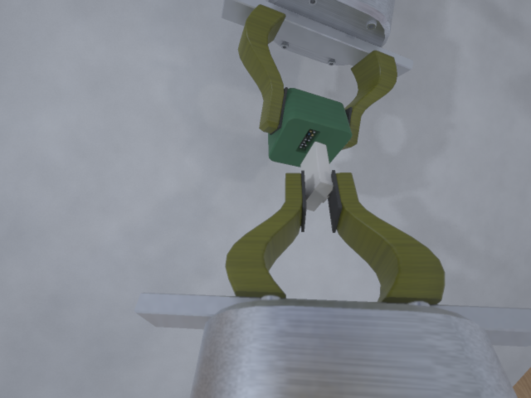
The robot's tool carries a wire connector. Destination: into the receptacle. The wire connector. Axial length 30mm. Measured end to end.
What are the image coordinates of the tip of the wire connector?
[312, 155]
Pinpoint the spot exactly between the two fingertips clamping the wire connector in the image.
[316, 183]
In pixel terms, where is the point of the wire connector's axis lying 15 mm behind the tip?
[314, 174]
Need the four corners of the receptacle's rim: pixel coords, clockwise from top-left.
[309, 128], [321, 131], [306, 153], [295, 151]
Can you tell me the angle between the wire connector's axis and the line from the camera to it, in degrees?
39
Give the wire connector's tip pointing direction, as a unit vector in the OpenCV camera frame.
[0.06, -0.75, 0.66]
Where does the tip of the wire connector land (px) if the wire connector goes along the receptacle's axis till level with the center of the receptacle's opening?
[310, 143]
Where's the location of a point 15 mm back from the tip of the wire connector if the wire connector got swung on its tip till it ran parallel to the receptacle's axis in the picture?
[316, 178]
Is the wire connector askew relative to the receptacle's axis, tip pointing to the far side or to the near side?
Far side
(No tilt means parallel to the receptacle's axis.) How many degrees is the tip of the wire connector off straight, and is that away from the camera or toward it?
10°, away from the camera
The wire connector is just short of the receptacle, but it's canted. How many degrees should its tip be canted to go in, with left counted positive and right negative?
+2°
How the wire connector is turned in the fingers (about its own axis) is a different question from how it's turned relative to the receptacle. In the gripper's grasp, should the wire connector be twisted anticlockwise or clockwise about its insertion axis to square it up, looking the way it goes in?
Anticlockwise
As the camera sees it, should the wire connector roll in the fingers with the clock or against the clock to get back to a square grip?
against the clock
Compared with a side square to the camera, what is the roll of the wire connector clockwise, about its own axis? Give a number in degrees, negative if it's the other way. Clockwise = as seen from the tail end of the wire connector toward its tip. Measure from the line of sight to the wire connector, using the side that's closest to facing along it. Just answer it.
32
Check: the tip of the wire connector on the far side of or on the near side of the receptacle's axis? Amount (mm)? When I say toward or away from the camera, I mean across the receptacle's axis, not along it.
1.3 mm to the far side
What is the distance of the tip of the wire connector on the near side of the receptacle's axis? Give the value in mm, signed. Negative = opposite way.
-1.3
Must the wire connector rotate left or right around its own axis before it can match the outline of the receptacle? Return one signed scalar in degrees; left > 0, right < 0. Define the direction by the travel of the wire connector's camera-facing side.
1
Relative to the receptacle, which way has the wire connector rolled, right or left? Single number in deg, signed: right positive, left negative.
1
